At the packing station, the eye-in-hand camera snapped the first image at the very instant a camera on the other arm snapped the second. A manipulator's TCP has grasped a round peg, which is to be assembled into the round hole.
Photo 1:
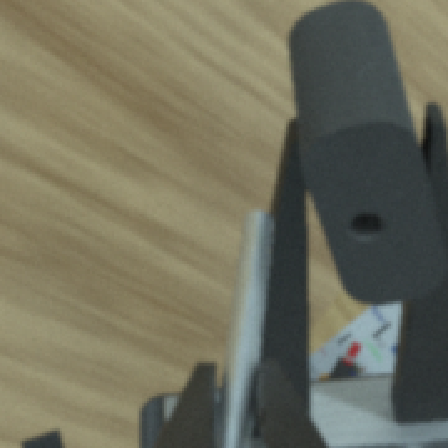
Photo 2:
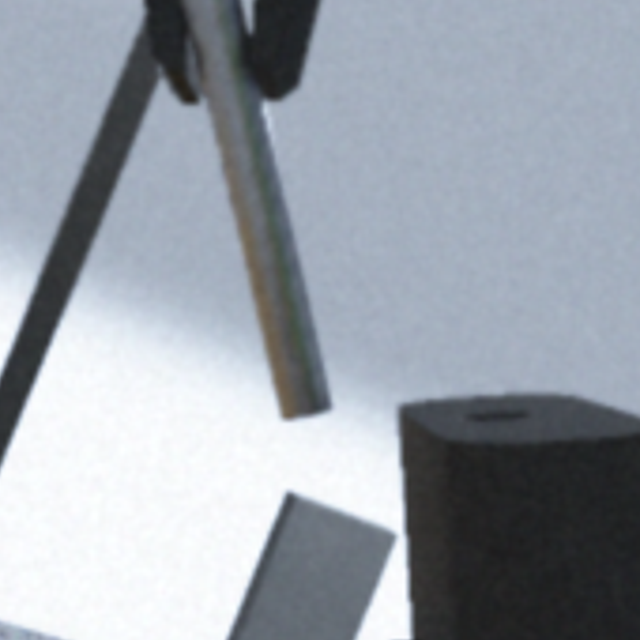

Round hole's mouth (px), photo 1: (366, 226)
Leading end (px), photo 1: (258, 220)
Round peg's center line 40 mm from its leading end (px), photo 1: (235, 411)
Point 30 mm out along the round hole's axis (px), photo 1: (389, 351)
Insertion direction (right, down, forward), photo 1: [0.00, -0.71, 0.71]
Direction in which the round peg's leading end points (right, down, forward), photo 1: [0.13, -0.78, 0.61]
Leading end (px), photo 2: (306, 413)
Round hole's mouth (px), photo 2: (495, 416)
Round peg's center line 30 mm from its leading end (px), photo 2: (239, 119)
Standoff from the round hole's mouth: 0.001 m
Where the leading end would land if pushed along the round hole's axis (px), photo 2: (307, 419)
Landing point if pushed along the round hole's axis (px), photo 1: (258, 218)
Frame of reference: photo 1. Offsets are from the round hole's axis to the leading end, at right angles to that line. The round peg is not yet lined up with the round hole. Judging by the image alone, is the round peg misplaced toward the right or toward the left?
Toward the left
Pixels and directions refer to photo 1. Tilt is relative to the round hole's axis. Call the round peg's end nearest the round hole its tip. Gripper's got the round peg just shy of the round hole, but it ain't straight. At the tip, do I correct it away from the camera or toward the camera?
Away
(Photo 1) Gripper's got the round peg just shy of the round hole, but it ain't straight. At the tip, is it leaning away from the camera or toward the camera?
Toward
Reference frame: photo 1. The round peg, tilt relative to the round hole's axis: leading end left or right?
Right
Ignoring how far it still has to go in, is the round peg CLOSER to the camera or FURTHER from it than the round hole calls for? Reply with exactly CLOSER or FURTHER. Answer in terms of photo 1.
CLOSER
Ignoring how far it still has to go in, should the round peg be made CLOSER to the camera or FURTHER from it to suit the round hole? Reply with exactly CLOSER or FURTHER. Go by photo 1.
FURTHER
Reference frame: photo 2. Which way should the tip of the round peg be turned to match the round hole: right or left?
Left
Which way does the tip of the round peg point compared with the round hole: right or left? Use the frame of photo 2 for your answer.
Right
